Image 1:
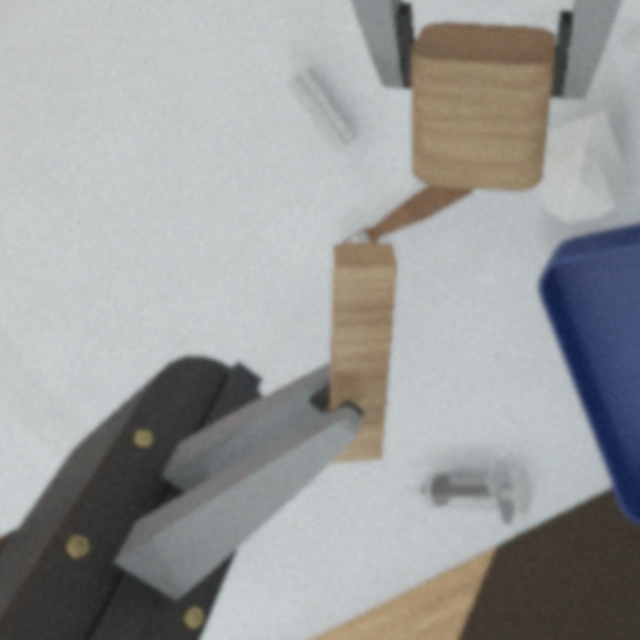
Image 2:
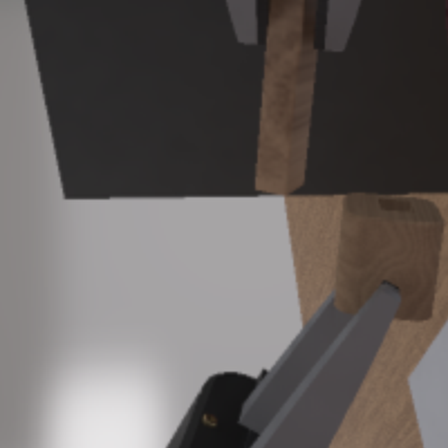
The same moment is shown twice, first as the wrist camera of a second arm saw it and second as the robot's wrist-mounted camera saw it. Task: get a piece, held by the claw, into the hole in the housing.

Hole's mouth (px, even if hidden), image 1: (488, 161)
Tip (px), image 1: (364, 254)
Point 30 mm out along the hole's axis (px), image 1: (481, 279)
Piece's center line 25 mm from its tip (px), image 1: (359, 355)
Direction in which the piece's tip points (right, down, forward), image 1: [0.09, -0.81, -0.57]
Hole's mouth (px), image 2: (396, 205)
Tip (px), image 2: (279, 186)
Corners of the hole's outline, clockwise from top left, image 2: (378, 198), (411, 201), (415, 212), (380, 209)
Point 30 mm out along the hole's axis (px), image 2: (409, 89)
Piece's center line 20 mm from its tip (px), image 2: (287, 102)
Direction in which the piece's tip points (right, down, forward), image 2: [-0.07, 0.94, 0.33]
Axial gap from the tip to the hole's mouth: 7 mm
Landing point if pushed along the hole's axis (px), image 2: (277, 215)
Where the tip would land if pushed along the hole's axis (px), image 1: (363, 222)
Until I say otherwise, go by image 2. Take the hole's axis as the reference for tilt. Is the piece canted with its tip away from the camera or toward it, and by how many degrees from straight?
Tip away from the camera, 5°
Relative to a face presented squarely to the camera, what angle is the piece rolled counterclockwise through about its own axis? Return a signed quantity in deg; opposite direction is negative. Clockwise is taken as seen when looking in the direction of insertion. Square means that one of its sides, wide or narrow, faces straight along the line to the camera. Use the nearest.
-22
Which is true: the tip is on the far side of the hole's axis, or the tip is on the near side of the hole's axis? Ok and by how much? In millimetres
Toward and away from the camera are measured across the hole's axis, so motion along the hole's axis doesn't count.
Near side, 21 mm
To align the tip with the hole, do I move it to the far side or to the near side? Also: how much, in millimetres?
Far side, 21 mm
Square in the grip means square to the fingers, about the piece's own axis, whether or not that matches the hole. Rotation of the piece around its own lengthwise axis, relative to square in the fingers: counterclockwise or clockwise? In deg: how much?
Clockwise, 19 degrees
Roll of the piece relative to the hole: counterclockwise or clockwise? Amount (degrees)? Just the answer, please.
Clockwise, 18 degrees
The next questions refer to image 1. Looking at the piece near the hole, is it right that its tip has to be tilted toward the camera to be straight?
No
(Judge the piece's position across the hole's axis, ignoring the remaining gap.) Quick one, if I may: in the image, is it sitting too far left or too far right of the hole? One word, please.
left
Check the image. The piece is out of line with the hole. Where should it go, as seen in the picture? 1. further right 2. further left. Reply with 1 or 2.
1
